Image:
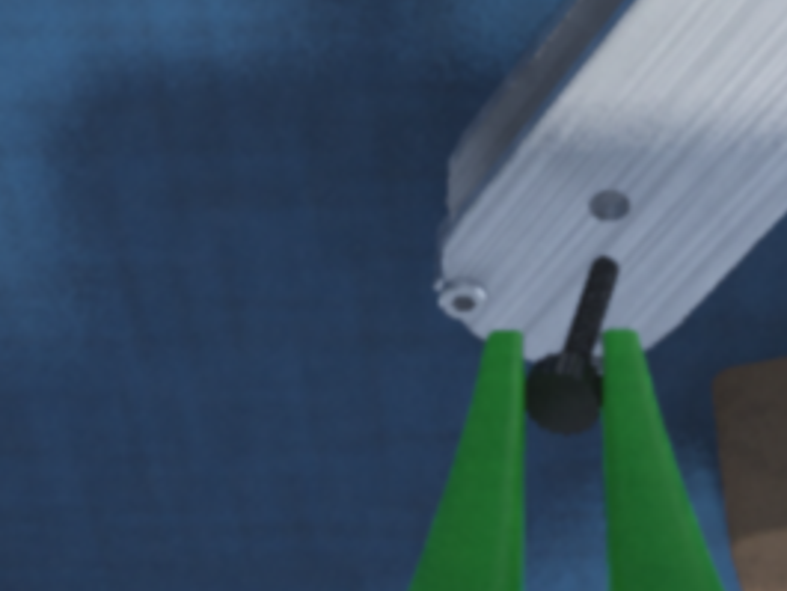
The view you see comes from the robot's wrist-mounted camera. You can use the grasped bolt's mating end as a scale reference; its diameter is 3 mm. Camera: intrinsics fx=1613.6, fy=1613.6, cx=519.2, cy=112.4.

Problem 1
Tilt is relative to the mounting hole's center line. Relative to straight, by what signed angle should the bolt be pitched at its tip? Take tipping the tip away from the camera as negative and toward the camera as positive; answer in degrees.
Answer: +8°
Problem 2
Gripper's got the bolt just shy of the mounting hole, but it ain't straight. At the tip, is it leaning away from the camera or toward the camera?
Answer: Away
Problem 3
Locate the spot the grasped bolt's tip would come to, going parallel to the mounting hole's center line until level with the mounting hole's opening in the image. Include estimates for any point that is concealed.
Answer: (603, 217)
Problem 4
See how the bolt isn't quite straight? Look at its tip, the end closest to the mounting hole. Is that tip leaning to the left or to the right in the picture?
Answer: Right
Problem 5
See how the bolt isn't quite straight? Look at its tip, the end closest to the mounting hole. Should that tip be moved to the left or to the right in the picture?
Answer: Left
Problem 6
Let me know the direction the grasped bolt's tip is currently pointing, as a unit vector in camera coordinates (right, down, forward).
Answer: [0.23, -0.49, 0.84]
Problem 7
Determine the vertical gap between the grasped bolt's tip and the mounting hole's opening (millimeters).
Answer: 7 mm
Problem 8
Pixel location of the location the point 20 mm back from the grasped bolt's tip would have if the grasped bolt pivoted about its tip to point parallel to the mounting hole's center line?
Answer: (612, 418)
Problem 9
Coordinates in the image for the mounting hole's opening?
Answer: (609, 205)
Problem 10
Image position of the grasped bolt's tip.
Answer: (605, 267)
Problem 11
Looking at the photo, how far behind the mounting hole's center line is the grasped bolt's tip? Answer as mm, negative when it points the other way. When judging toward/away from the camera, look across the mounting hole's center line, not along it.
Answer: 2
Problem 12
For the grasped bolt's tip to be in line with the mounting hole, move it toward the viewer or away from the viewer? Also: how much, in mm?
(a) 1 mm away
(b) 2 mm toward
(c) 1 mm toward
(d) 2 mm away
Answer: b
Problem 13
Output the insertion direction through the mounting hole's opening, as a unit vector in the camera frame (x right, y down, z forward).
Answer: [0.01, -0.60, 0.80]
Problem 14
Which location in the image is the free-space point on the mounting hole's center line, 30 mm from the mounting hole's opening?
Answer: (620, 427)
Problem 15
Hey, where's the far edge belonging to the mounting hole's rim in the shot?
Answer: (610, 221)
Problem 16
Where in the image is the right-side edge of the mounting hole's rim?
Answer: (630, 204)
